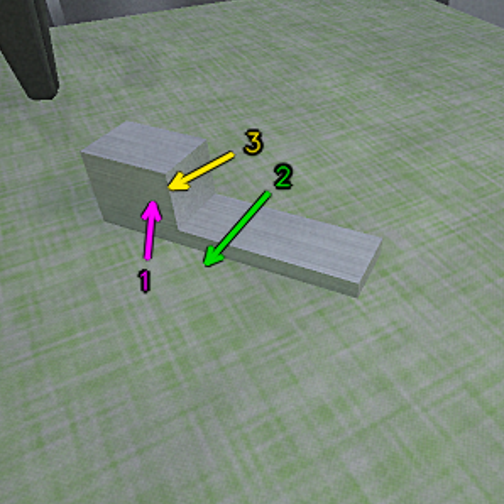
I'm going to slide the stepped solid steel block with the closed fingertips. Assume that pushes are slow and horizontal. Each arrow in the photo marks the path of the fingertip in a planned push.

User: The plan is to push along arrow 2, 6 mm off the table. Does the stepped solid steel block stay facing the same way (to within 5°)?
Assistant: No
